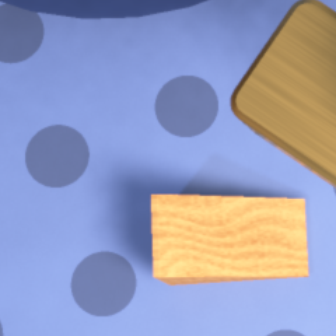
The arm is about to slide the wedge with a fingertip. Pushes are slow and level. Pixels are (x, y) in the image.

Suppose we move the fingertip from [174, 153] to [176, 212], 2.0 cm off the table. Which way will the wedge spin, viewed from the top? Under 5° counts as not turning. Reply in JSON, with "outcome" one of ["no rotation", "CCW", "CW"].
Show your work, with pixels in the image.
In the image, it goes mostly down.
The center of mass is at [214, 240]. Projected to the push's height, it's at [211, 236].
The push's line passes left of the center of mass.
Pushing down, left of the center of mass, turns it counterclockwise.
Answer: {"outcome": "CCW"}
